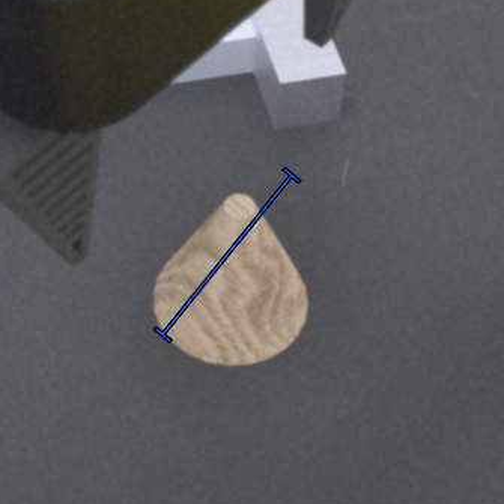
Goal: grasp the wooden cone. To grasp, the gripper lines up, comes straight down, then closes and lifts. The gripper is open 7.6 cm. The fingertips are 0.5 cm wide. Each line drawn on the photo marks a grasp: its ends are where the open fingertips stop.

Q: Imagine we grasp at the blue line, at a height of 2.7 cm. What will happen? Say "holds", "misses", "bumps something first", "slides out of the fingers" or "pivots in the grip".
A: holds
